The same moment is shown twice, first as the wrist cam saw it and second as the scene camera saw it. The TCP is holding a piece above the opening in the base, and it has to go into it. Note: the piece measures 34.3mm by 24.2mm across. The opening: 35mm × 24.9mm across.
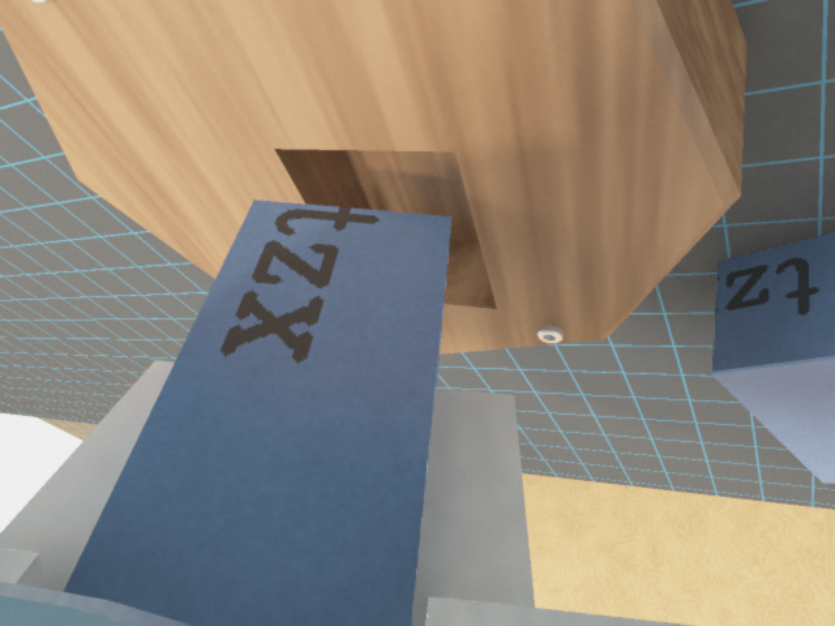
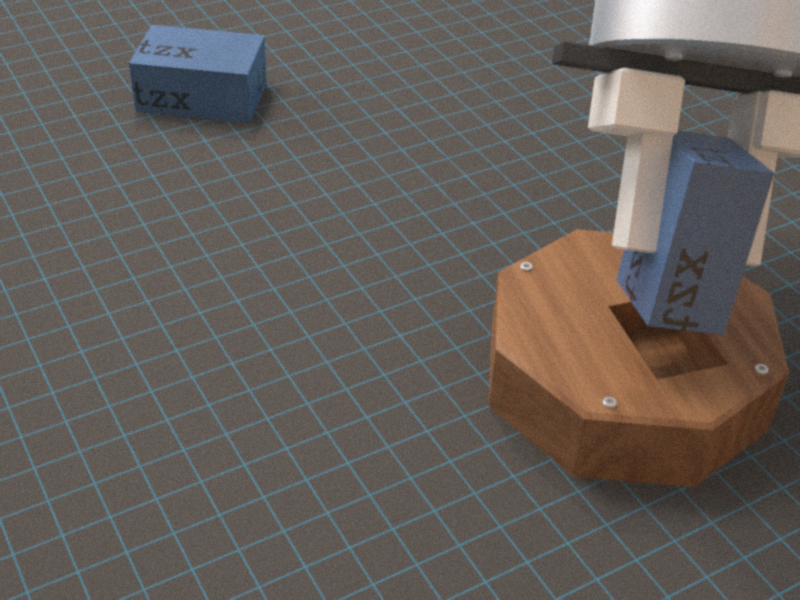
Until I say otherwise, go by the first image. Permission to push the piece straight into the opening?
Not yet. Swing the piece's back end 4.7° left and 18.9° farther from the camera, pivoting on its tip. Twist it 13.3° counterclockwise, as seen from its back end. Shift the piece 2.0 mm right and 1.4 mm closer to the camera. Then guide it straight in.
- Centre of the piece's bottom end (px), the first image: (356, 309)
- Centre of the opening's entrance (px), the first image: (397, 237)
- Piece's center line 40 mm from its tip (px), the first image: (288, 594)
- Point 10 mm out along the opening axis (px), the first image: (377, 294)
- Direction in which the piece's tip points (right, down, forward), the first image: [0.10, -0.69, 0.72]
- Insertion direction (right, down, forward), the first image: [0.26, -0.84, 0.47]
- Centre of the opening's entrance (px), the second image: (666, 334)
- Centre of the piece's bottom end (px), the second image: (667, 307)
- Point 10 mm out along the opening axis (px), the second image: (672, 311)
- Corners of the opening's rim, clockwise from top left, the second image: (607, 306), (675, 292), (728, 364), (657, 379)
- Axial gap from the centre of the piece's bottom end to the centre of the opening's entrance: 12.6 mm
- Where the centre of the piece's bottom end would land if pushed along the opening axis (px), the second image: (660, 336)
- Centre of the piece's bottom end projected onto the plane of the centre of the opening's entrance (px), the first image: (382, 237)

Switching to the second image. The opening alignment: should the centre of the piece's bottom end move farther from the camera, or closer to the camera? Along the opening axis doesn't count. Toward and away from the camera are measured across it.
Farther

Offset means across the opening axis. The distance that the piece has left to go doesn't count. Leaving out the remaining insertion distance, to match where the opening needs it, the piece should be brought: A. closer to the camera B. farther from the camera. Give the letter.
B
